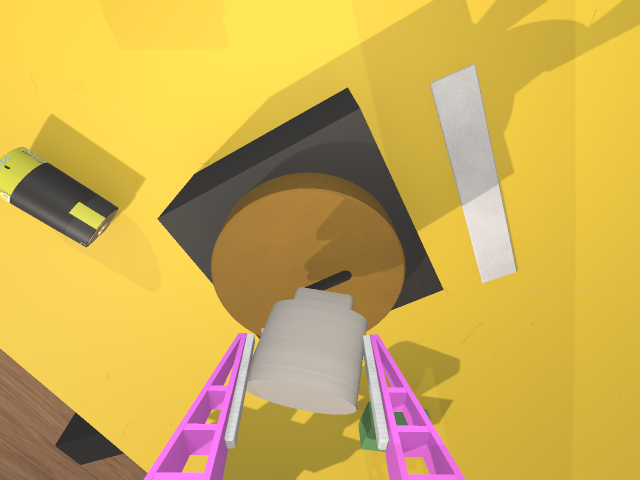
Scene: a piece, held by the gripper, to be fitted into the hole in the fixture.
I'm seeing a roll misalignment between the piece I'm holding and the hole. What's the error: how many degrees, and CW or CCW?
30° CW

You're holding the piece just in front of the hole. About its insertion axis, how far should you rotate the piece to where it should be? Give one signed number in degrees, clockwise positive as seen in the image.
-30°

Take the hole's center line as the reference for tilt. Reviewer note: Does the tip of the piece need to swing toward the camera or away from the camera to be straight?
The tip needs to swing 6° away from the camera.

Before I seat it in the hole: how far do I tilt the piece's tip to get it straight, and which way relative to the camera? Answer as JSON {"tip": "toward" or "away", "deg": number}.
{"tip": "away", "deg": 6}

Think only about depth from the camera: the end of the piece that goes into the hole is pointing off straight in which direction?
Toward the camera

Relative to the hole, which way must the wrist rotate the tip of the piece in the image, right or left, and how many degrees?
Left, 13 degrees
